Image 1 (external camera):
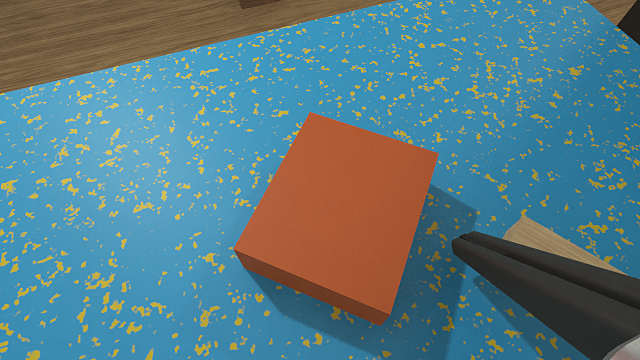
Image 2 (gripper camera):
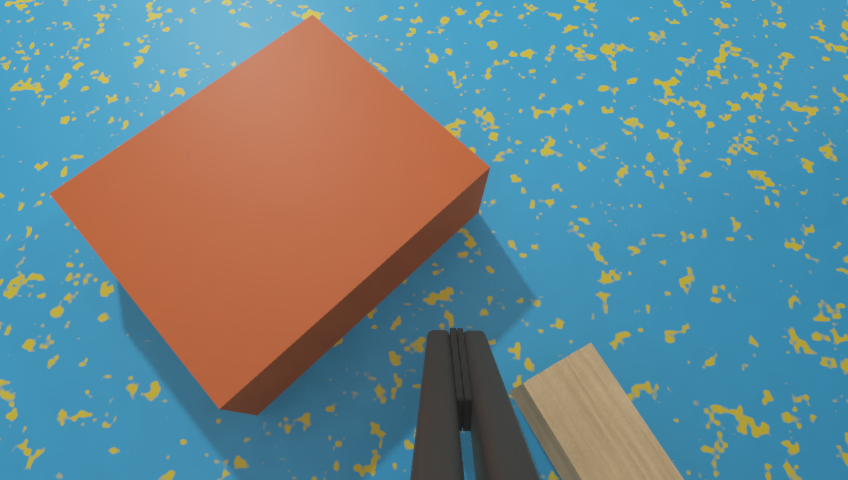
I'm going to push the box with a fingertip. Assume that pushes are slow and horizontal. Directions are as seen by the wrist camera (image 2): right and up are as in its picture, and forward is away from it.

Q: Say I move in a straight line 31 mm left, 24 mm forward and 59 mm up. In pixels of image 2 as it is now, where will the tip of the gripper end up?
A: (358, 146)

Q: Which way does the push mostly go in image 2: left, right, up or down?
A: up

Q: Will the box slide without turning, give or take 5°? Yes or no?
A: No
